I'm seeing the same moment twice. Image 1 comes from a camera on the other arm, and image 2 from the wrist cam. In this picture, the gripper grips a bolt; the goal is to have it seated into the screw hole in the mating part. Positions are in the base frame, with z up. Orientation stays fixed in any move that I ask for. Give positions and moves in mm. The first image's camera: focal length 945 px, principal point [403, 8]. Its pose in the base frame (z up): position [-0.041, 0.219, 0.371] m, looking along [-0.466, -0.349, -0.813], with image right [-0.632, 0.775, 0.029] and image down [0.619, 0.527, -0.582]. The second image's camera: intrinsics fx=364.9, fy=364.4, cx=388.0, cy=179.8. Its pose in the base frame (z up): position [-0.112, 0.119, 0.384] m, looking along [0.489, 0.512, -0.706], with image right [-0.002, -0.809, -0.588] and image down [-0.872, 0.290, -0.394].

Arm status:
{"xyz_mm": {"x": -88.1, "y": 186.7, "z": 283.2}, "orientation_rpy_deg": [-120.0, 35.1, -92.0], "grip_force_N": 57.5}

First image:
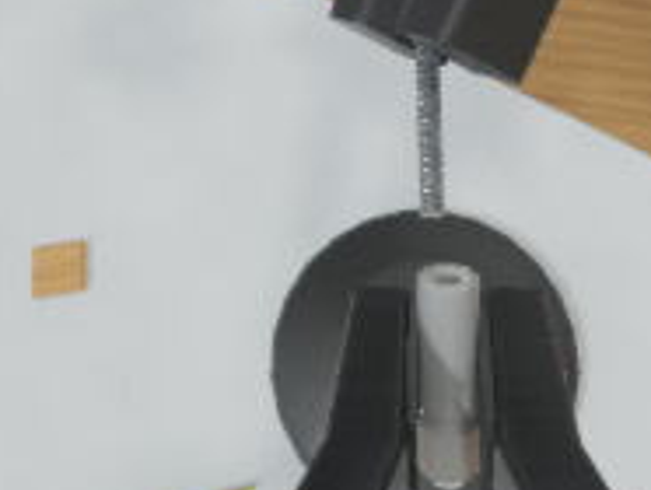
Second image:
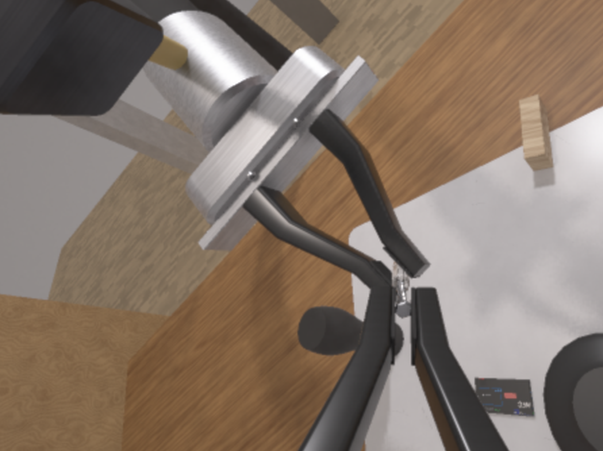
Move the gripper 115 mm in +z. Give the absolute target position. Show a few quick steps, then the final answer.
Now at {"x": -88.1, "y": 186.7, "z": 283.2}
Move by {"x": 0.0, "y": 0.0, "z": 115.0}
x: -88.1 + 0.0 = -88.1
y: 186.7 + 0.0 = 186.7
z: 283.2 + 115.0 = 398.2
Final answer: {"x": -88.1, "y": 186.7, "z": 398.2}

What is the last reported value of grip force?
57.5 N

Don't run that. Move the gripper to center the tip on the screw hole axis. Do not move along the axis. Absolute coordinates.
{"x": -90.3, "y": 187.4, "z": 282.0}
